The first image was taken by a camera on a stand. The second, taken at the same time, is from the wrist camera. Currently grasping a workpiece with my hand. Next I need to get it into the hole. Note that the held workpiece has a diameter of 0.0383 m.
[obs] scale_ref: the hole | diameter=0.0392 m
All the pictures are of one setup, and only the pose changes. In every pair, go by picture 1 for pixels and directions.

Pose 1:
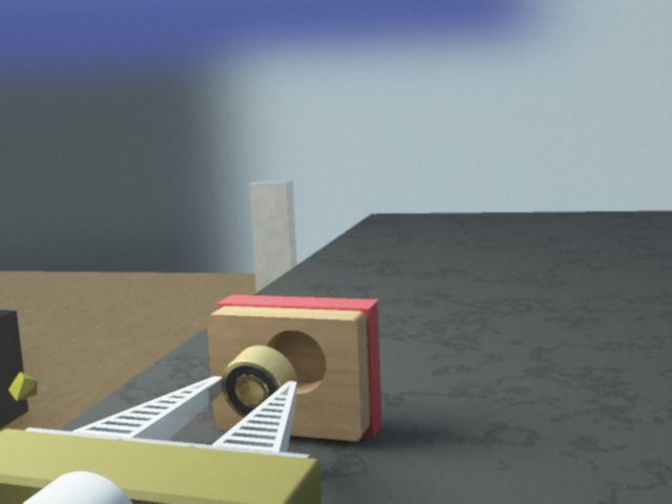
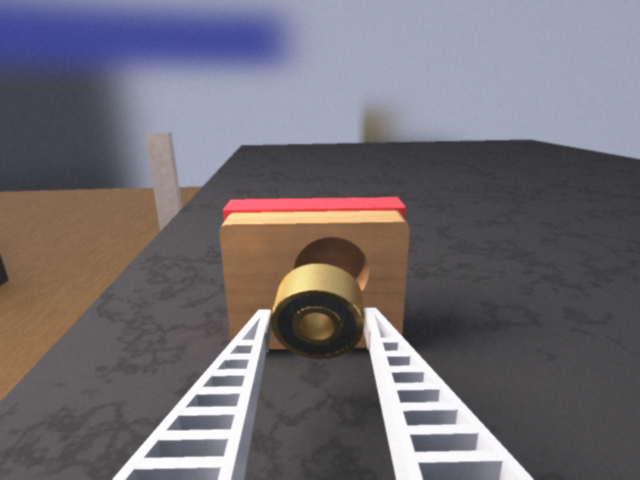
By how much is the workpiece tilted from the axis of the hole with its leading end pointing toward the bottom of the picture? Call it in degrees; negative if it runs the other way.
-10
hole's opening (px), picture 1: (294, 361)

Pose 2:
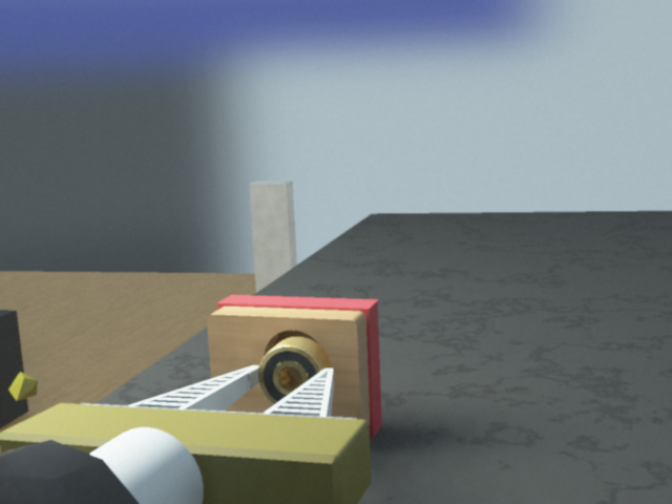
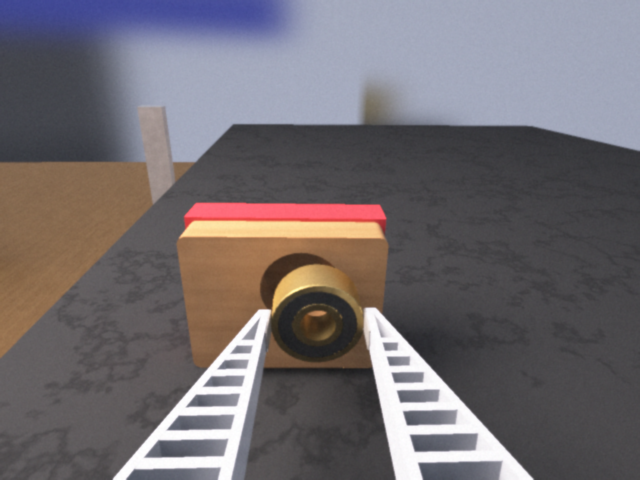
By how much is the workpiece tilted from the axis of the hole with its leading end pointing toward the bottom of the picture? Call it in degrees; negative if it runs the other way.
0
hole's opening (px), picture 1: (294, 361)

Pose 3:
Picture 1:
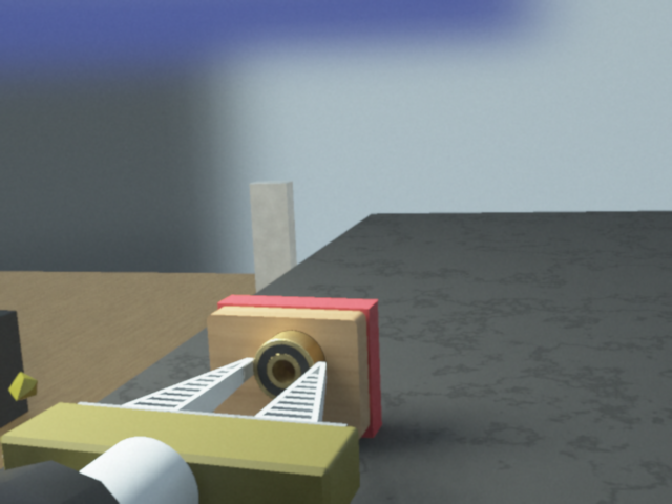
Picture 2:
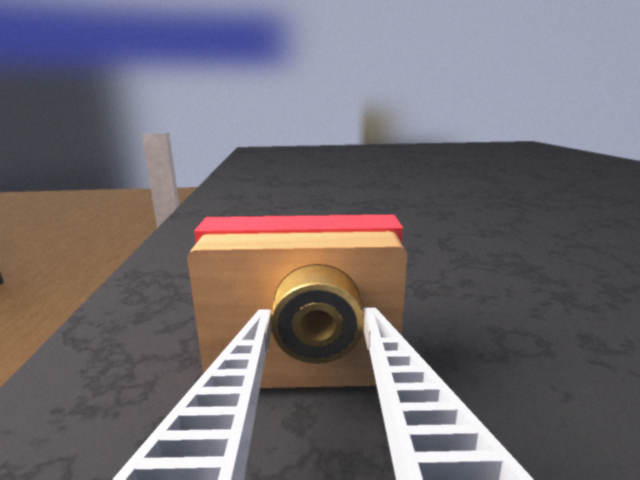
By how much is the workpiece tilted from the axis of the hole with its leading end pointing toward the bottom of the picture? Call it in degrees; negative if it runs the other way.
0
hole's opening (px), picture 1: (294, 361)
